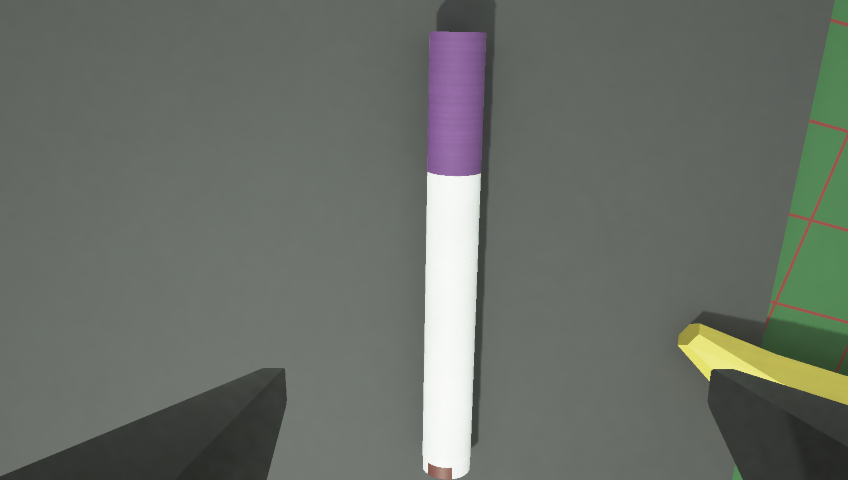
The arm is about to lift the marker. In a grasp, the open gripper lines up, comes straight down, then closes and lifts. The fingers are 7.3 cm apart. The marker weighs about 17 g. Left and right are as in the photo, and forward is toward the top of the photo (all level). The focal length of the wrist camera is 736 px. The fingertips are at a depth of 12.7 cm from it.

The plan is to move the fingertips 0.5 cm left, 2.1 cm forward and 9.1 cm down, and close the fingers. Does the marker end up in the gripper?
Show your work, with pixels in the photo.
Open fingertips: [327, 170] and [584, 170]
Their height above the table: 1.9 cm
Way in: clear.
Between the pads: nothing. They close 0.2 cm short of it.
Answer: No.

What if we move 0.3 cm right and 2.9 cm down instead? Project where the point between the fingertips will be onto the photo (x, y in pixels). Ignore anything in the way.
[500, 322]

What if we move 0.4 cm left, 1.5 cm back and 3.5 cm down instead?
[464, 371]

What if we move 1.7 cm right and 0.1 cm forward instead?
[593, 380]

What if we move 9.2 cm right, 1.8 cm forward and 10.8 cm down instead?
[773, 170]
